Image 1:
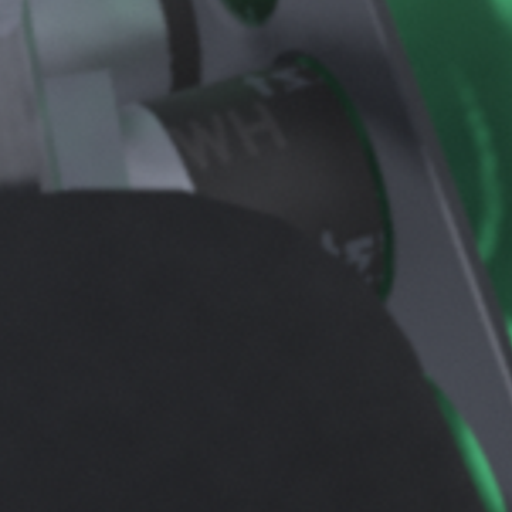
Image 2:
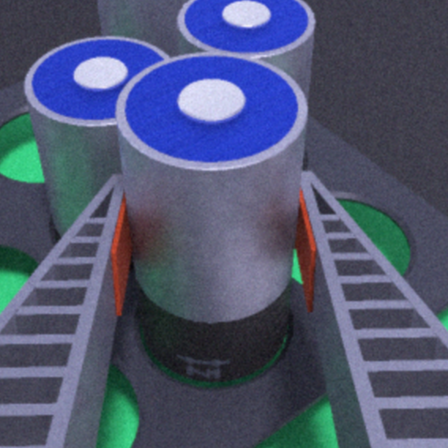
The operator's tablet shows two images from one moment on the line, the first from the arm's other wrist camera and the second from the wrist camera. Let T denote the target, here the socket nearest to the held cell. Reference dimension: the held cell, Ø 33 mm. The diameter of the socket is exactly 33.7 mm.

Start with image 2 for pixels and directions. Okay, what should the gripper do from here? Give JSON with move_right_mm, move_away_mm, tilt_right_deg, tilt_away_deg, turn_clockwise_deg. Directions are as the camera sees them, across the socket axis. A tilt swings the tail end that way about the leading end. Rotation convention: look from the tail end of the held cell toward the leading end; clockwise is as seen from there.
{"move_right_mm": -0.3, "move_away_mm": 0.0, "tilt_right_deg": 0, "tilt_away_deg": 0, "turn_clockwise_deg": 0}

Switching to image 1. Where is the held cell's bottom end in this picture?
(320, 187)

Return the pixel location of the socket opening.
(321, 188)

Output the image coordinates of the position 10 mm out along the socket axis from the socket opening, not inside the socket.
(250, 209)

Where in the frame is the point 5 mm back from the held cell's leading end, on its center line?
(285, 197)

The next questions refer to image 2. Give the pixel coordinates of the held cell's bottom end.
(214, 320)

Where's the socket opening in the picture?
(213, 320)

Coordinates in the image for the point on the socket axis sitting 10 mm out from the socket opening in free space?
(213, 292)

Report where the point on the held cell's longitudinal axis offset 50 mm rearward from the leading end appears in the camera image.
(212, 152)

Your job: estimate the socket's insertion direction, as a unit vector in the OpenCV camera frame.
[0.00, 0.72, 0.70]

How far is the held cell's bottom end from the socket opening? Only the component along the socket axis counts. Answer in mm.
0.2 mm

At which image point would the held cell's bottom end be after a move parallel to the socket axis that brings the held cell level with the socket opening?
(214, 320)

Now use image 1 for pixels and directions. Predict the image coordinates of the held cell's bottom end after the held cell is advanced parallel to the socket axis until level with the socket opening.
(321, 186)
